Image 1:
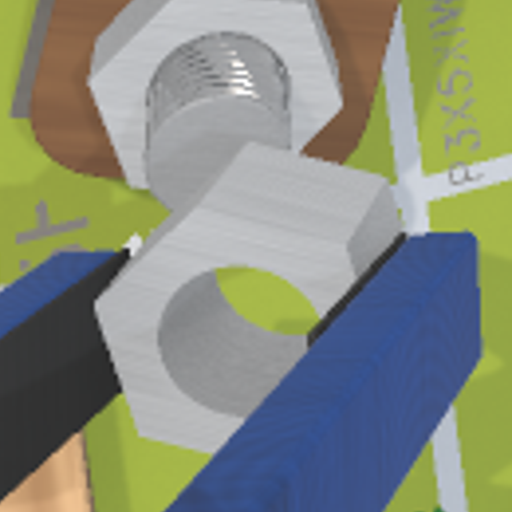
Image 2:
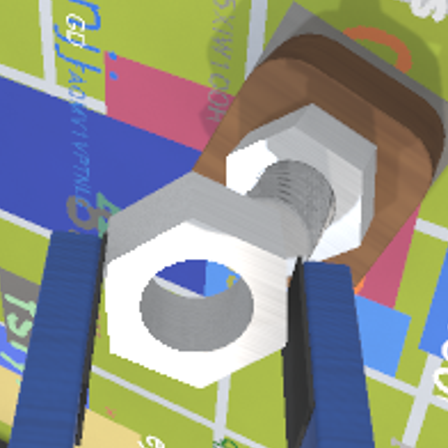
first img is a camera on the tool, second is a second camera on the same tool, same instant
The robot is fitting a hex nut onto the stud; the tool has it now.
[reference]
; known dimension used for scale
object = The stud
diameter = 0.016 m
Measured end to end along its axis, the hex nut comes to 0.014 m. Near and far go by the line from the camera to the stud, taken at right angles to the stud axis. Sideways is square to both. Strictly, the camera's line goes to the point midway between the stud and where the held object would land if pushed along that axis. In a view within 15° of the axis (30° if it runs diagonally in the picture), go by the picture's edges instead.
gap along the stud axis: 18.5 mm
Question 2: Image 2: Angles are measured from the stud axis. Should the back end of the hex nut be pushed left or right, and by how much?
Left, 20°
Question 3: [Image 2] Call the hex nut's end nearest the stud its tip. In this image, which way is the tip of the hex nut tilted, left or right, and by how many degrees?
Left, 20 degrees
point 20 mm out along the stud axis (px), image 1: (216, 250)
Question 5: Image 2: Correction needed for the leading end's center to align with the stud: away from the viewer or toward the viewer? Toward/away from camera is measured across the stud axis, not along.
away
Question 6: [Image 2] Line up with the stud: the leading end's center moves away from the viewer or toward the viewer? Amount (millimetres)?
away, 1.7 mm
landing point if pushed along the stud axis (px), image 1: (286, 181)
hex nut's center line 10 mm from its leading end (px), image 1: (255, 320)
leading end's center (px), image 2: (196, 254)
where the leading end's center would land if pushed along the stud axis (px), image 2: (233, 206)
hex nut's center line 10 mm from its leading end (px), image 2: (196, 292)
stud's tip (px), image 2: (266, 240)
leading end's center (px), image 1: (291, 265)
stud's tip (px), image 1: (218, 159)
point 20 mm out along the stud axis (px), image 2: (229, 297)
